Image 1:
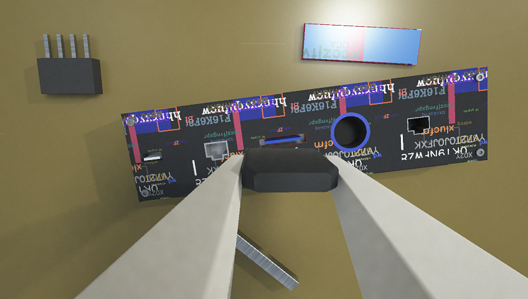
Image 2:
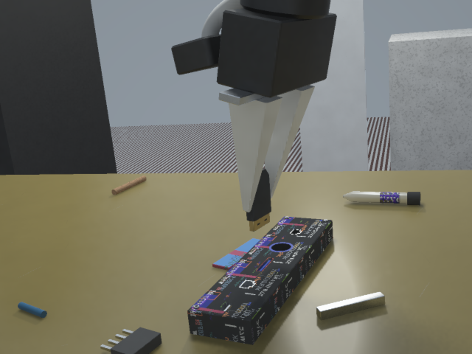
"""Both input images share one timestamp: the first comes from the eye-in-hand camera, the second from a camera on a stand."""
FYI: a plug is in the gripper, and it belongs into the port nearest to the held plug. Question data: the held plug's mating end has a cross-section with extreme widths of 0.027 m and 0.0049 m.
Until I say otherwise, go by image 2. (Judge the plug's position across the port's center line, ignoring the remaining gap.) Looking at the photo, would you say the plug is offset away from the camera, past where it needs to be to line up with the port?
No
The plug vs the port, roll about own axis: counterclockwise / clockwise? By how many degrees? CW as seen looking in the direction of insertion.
7.6° clockwise
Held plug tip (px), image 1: (279, 153)
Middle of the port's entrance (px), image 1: (282, 140)
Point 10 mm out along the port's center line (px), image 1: (283, 143)
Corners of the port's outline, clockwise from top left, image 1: (259, 139), (305, 133), (306, 142), (260, 148)
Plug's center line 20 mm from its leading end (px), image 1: (283, 162)
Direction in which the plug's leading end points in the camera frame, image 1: [-0.03, -0.17, 0.99]
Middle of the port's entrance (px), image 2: (265, 264)
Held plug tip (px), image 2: (260, 226)
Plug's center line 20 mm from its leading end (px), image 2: (258, 204)
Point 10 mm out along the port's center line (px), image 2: (264, 254)
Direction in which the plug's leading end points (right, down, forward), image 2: [0.08, 0.97, 0.24]
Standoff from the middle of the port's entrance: 37.6 mm
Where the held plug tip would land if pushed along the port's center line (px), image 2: (263, 266)
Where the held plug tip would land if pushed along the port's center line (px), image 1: (276, 141)
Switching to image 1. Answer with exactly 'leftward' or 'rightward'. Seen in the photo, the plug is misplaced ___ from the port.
leftward
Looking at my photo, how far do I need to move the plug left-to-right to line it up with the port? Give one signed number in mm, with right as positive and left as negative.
+3.5 mm
